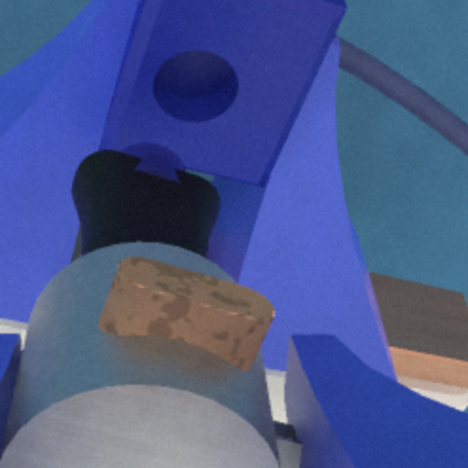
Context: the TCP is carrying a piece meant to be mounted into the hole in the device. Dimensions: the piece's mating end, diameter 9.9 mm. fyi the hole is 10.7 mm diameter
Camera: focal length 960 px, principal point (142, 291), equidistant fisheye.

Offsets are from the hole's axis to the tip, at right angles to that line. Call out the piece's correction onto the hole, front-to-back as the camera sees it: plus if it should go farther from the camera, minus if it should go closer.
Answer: -6.4 mm

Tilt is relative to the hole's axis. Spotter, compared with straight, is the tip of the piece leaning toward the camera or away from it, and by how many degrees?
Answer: Away from the camera, 15.3°

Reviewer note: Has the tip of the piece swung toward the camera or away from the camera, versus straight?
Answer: The tip has swung 15.3° away from the camera.

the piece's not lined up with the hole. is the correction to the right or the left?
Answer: to the right
